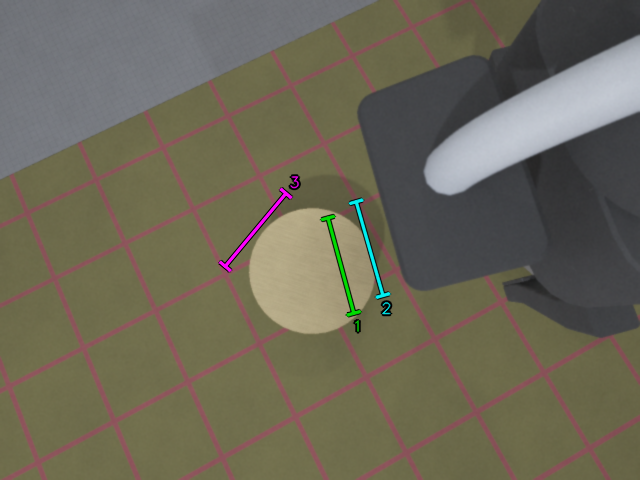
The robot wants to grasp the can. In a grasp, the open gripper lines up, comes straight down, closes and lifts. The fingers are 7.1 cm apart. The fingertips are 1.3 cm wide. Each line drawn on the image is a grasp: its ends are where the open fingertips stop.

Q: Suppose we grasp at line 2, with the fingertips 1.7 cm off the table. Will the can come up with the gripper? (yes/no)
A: no
